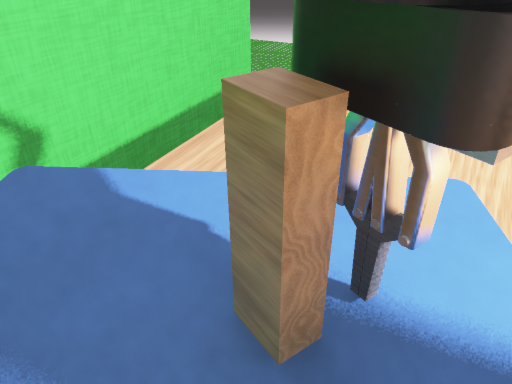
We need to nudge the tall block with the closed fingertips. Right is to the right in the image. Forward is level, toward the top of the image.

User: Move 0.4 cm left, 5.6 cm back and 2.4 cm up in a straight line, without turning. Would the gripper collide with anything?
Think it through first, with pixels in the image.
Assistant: Path of the gripper's tip: [363, 291] to [395, 356]
Height above the table: 0.5 cm to 2.9 cm
After 1.9 cm, the body of the gripper hits the tall block at [347, 103].
Answer: Yes
